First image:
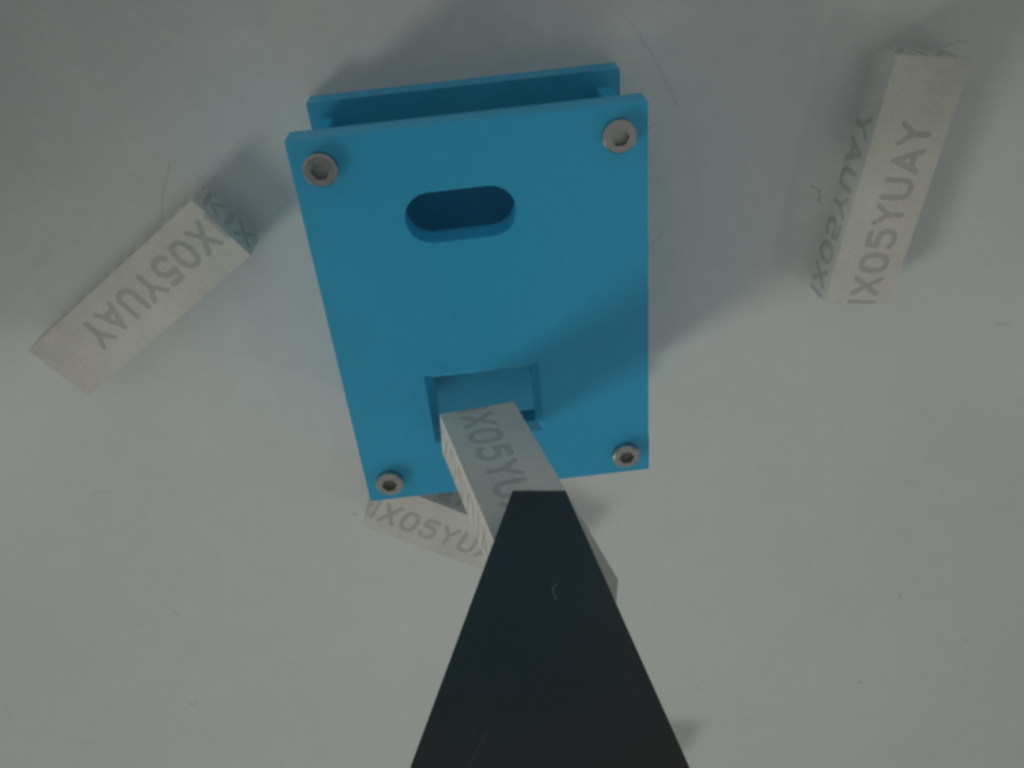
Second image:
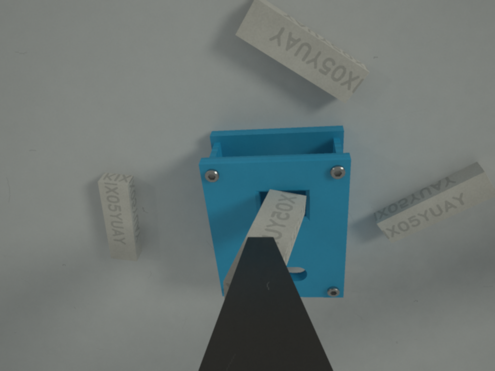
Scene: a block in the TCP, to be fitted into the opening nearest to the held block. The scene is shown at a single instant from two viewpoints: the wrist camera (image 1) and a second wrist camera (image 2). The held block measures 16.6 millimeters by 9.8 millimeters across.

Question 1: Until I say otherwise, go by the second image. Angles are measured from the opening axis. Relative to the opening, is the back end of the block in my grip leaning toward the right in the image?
No

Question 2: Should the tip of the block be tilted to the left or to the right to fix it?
The tip should be tilted to the left.

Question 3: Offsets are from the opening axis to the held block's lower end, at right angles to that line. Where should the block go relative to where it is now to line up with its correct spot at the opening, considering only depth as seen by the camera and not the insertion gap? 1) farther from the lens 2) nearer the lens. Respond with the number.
1

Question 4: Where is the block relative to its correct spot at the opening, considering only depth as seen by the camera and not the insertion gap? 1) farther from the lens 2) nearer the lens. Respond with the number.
2

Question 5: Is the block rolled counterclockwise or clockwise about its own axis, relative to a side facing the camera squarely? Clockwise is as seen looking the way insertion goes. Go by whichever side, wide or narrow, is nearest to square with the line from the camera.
counterclockwise

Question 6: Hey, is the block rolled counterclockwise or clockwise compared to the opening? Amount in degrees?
clockwise, 5.0°

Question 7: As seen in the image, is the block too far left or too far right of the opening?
Too far right

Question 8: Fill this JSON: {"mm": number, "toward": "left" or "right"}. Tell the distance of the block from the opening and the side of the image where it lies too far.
{"mm": 2.1, "toward": "right"}

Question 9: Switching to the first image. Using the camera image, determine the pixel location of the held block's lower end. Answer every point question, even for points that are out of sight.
[477, 426]

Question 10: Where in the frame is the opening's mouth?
[485, 403]

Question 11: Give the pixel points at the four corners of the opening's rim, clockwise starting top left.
[432, 381], [531, 369], [536, 424], [441, 435]

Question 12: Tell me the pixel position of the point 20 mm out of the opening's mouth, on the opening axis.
[490, 458]

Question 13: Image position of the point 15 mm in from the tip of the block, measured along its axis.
[496, 465]

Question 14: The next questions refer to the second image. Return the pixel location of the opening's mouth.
[282, 206]

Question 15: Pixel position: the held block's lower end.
[287, 201]

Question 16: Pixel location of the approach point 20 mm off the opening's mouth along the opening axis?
[281, 234]

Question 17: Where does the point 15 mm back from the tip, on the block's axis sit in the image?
[278, 221]

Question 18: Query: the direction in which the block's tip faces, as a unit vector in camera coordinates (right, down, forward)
[0.32, -0.54, 0.78]

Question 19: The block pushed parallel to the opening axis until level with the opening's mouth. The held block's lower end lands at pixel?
[287, 198]

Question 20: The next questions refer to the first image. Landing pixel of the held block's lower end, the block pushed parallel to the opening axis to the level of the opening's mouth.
[477, 420]

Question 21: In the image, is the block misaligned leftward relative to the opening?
Yes

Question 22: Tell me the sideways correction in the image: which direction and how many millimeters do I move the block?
Right, 2.1 mm
